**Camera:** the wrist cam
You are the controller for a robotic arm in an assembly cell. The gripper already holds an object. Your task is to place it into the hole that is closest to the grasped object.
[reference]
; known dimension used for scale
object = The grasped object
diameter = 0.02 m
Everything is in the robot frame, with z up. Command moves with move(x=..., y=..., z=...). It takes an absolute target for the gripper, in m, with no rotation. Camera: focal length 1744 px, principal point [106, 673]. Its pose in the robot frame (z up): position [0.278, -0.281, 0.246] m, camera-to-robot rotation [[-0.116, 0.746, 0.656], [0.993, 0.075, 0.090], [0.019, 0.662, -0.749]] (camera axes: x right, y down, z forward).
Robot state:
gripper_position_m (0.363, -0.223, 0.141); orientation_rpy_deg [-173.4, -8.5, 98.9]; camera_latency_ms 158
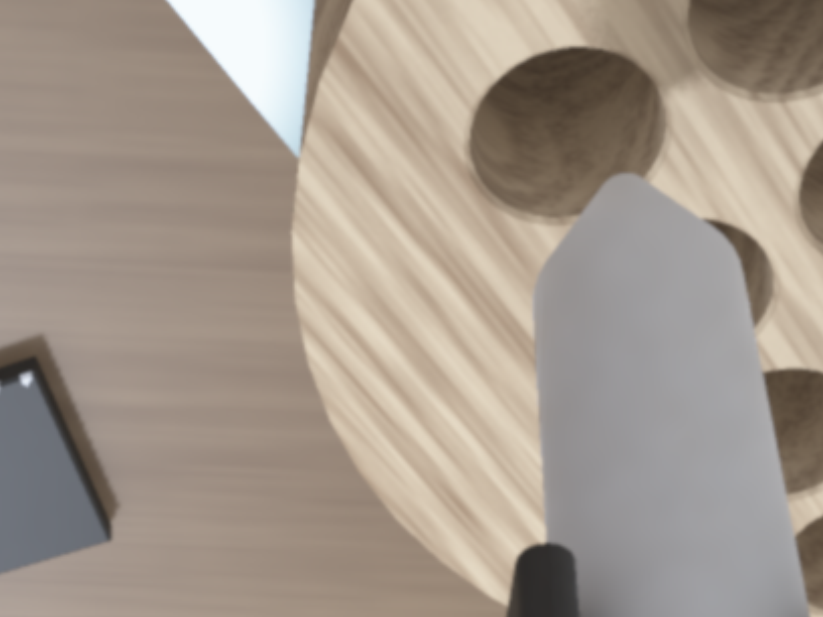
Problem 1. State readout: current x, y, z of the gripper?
(0.363, -0.223, 0.141)

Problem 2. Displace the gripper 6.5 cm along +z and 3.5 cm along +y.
move(x=0.363, y=-0.188, z=0.206)
